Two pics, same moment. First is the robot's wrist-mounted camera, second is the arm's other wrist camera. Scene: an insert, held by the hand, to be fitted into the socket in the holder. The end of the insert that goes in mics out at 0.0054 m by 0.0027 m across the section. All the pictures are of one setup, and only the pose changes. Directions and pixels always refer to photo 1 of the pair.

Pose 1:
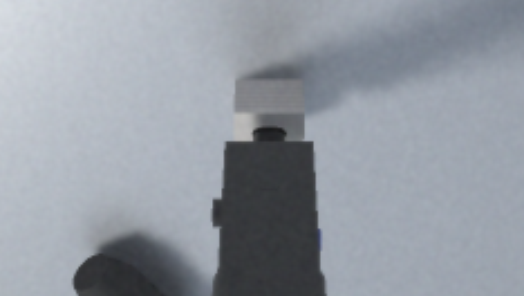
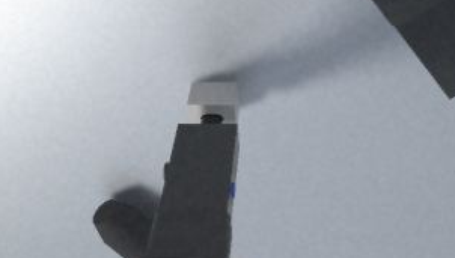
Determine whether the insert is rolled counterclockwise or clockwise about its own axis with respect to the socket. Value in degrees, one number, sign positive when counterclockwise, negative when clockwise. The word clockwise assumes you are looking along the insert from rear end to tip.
0
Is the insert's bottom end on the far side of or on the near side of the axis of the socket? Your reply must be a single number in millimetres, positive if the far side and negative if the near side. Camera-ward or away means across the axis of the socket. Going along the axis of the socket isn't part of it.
0.0

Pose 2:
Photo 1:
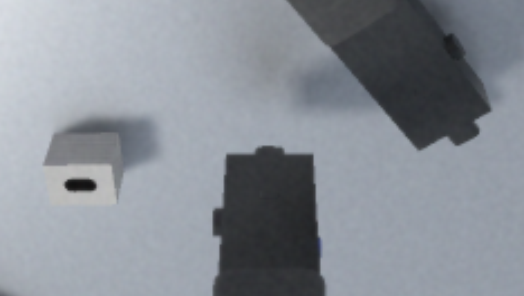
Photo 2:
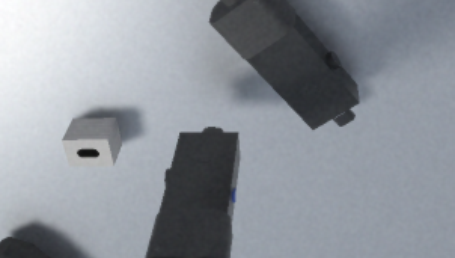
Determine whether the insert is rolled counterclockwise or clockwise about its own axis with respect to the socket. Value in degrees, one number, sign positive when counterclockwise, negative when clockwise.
-1
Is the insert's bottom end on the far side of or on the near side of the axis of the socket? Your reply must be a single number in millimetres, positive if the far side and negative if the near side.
-12.8

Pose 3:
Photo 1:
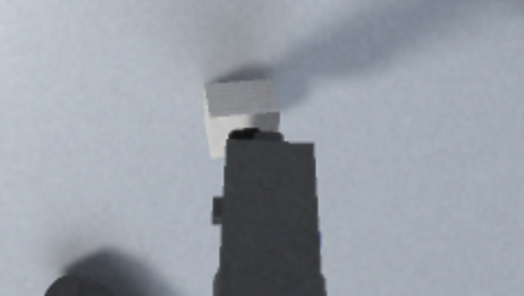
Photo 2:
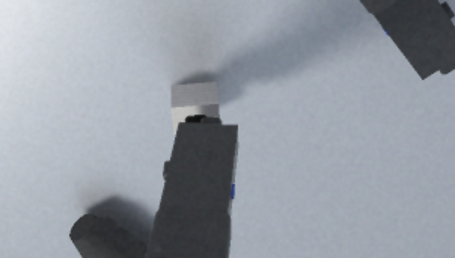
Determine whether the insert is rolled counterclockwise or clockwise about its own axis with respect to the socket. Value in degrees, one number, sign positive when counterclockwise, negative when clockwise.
-2
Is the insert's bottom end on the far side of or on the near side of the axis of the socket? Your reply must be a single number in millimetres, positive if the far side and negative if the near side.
-0.1

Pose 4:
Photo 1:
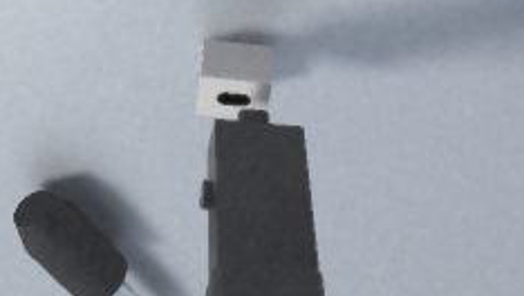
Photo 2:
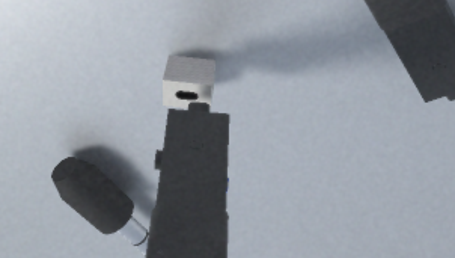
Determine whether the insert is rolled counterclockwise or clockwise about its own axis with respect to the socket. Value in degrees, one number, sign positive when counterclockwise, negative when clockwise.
-3
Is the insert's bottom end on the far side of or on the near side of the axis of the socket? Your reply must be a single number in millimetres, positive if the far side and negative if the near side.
0.3
